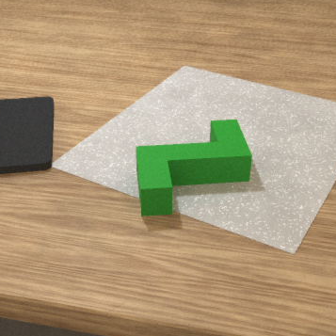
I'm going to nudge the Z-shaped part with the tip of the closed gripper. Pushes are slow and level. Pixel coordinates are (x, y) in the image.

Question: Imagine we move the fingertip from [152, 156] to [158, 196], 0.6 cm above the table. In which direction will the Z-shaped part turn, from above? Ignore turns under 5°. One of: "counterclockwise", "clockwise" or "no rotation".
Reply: counterclockwise
